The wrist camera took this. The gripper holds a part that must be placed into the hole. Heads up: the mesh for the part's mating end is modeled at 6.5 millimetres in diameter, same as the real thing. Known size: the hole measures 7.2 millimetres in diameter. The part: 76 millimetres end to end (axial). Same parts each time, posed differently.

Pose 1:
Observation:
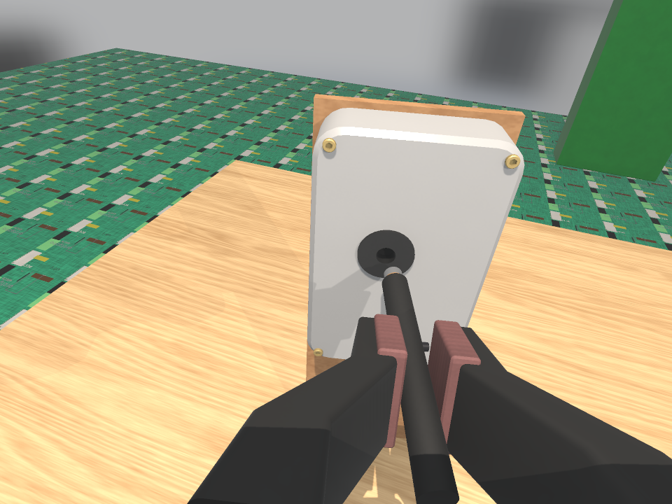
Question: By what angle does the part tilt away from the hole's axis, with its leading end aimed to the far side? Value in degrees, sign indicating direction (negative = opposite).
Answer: 0
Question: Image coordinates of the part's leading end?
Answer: (392, 273)
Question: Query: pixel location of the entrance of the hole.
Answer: (385, 255)
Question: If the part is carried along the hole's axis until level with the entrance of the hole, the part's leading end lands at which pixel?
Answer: (392, 263)
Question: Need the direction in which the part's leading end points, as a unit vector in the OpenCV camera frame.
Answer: [-0.01, -0.58, 0.81]

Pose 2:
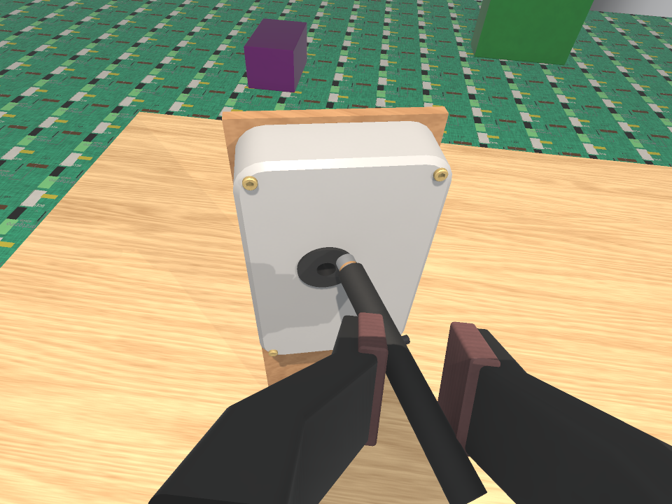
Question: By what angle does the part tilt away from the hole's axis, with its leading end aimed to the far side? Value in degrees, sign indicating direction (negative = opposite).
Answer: -4
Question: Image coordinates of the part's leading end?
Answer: (344, 260)
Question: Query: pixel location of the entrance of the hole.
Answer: (326, 269)
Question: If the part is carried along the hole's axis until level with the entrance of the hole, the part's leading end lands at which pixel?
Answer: (342, 250)
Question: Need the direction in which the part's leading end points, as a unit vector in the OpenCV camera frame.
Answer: [-0.36, -0.71, 0.60]

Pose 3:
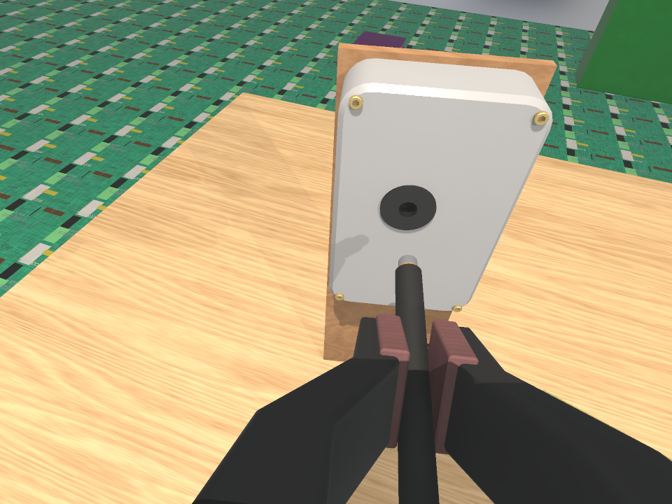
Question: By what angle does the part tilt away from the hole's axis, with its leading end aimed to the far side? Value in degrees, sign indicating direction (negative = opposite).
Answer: 0
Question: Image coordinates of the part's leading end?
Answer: (407, 261)
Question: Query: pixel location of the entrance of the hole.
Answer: (407, 209)
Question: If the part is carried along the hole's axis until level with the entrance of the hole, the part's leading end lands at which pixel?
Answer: (405, 219)
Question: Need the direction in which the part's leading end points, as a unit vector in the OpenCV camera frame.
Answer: [0.09, -0.71, 0.69]

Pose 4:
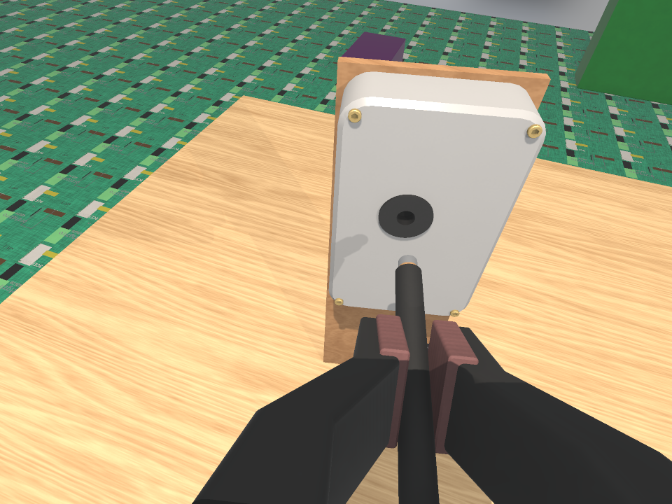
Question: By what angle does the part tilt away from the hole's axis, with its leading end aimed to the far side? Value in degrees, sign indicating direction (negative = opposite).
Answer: 0
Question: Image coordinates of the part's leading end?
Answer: (407, 261)
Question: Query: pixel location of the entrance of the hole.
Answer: (405, 218)
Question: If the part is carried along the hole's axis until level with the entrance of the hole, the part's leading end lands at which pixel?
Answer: (405, 218)
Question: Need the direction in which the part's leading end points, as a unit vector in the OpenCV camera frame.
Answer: [0.09, -0.71, 0.69]
